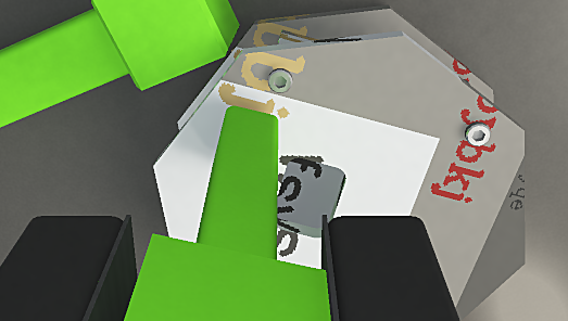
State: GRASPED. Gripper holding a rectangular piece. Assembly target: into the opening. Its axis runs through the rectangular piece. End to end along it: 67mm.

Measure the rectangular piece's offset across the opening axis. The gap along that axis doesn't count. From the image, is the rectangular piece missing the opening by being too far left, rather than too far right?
Yes

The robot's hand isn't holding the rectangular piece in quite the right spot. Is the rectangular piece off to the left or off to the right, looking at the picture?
It's off to the left.

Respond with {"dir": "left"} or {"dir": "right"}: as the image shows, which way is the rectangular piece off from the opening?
{"dir": "left"}

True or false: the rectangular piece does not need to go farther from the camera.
False

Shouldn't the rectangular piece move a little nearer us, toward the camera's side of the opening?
No

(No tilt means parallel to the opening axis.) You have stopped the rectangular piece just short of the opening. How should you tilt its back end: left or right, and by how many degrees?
Left, 3°

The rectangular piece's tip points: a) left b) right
a

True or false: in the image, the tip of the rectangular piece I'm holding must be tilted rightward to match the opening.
True
